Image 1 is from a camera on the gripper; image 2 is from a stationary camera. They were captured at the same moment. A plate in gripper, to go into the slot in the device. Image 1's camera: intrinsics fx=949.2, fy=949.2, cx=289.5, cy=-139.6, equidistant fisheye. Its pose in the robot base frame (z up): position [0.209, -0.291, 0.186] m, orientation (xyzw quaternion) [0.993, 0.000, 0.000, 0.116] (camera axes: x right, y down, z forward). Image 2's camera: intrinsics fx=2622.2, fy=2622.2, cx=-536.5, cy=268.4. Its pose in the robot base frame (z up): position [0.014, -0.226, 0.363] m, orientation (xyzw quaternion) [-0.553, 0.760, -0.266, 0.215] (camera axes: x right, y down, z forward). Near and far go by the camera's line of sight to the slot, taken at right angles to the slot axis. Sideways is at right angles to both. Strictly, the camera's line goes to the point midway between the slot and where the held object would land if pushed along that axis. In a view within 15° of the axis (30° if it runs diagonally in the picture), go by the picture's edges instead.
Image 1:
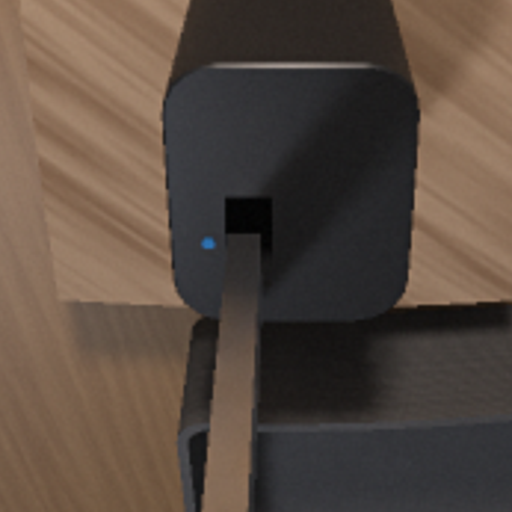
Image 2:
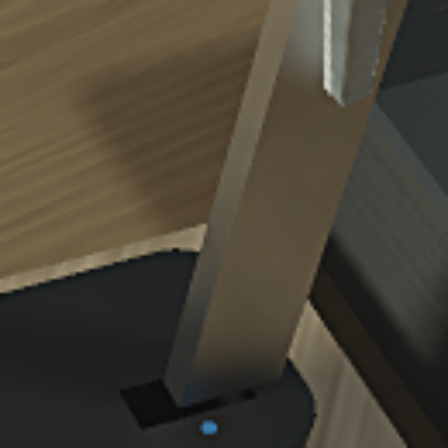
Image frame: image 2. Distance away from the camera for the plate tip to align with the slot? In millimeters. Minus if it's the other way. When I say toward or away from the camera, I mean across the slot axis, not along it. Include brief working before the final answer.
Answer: Image 2: tip at (221, 381), slot at (187, 394)
Image 1: tip at (245, 272), slot at (249, 243)
Let g be the gap along the axis, d the offset away from image 2's camera, and s the offset to the right in image 2
s ≈ 3.9 mm
In image 2 it looks 3.0 mm out along the axis: 0.63 g + 0.78 d - 0.01 s = 3.0
In image 1 it looks -0.3 mm across the axis (right is positive): 0.81 d - 0.59 s = -0.3
Solving: g = 1.8 mm, d = 2.5 mm
Final answer: -2.5
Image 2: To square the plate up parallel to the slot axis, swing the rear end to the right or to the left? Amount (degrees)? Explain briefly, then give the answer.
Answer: Tip at (221, 381)
50 mm back along its center line: (295, 142)
If it were straight, that would be at (295, 142)
The difference has a component of 0.0 px to the right
At about 8.16 px/mm, that's 0.0 / 8.16 = 0.0 mm
Its rear end leans asin(0.0 / 50) = 0° that way
Final answer: 0°
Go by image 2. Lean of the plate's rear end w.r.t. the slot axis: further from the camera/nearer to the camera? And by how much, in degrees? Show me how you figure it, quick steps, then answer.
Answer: If it were straight, the plate would be seen about 40° from end-on
It's seen about 40° from end-on
Its rear end leans 40 - 40 = 0°
Final answer: 0°
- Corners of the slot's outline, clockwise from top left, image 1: (224, 196), (271, 197), (272, 286), (227, 286)
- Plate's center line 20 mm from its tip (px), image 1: (240, 355)
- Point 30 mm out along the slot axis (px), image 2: (227, 258)
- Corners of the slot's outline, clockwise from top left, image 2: (118, 391), (232, 359), (257, 397), (141, 430)
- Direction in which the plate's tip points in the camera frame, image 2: [0.03, 0.64, 0.77]
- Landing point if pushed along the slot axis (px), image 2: (218, 389)
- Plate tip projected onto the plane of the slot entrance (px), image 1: (246, 265)
